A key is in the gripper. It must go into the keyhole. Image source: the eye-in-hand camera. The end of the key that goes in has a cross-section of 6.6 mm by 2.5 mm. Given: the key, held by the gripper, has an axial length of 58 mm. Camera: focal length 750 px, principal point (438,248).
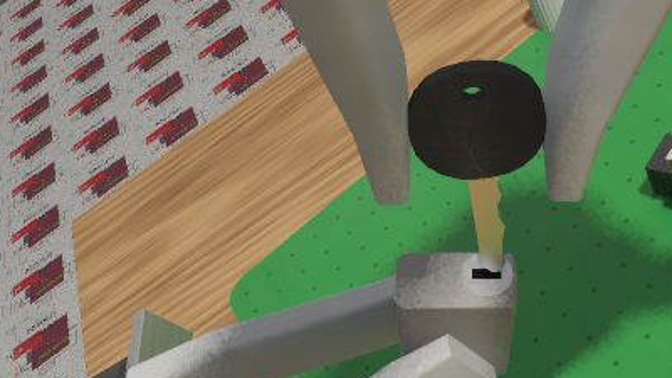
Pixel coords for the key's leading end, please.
(496,267)
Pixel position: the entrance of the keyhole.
(486,273)
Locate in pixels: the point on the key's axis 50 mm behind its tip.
(473,103)
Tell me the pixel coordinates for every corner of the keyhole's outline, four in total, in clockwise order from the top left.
(472,268), (501,268), (501,279), (472,279)
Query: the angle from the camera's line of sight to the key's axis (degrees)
39°
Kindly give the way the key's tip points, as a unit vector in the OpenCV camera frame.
[0.14, 0.64, 0.75]
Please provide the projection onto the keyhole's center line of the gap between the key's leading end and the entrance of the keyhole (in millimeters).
2 mm
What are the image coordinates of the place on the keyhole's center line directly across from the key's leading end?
(487,268)
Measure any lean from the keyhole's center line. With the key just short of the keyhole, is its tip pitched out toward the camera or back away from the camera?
Out toward the camera
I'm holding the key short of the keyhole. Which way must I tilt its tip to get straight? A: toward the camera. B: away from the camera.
B
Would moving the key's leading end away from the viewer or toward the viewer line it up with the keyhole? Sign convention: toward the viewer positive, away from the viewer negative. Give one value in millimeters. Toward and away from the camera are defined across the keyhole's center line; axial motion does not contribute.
0
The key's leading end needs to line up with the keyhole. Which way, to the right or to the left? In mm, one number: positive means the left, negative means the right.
2
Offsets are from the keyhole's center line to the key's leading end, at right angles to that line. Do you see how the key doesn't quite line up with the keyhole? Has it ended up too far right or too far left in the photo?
It's ended up too far right.
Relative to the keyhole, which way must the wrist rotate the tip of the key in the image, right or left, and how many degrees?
Left, 8 degrees
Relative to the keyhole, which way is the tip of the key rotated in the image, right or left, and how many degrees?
Right, 8 degrees
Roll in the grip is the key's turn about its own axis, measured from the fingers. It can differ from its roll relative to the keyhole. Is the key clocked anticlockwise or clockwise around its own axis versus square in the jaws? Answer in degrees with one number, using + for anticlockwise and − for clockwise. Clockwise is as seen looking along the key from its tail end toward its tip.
1
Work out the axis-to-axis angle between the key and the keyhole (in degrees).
10°
